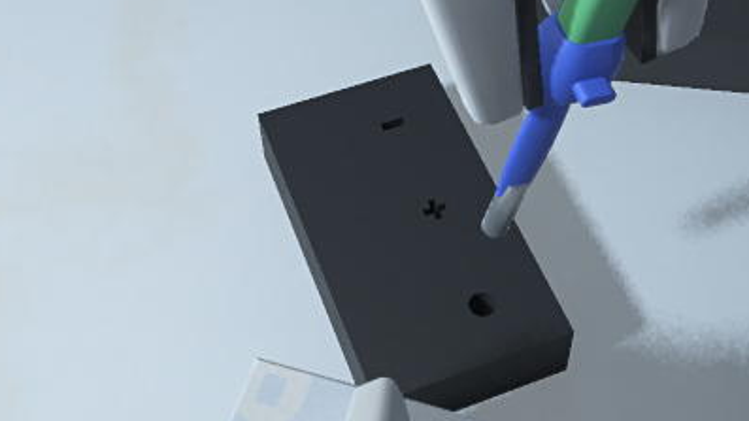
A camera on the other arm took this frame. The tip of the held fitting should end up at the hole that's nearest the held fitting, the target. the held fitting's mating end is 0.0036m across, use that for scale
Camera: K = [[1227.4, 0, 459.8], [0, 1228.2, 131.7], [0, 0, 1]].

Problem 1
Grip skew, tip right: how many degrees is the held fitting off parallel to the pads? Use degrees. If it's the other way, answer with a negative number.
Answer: -16
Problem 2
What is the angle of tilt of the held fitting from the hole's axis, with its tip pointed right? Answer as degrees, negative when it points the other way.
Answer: -11
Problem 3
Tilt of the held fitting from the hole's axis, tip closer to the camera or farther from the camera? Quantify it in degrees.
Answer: 1° farther
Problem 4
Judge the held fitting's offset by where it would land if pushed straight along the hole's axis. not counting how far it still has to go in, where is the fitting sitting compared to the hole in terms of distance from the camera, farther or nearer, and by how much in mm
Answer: farther, 0.8 mm
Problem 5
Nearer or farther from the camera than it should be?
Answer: farther
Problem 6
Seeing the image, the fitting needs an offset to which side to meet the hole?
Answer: The left
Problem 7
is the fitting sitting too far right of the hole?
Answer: yes
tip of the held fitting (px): [494, 227]
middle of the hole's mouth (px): [482, 304]
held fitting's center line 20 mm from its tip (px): [534, 141]
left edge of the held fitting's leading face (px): [481, 224]
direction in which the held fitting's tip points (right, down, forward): [-0.22, 0.58, 0.78]
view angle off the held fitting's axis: 35°
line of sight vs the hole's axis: 31°
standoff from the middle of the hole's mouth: 18.9 mm
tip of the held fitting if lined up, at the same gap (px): [488, 231]
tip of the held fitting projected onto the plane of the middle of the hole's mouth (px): [488, 300]
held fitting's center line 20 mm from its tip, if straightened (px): [502, 134]
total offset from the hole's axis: 1.1 mm
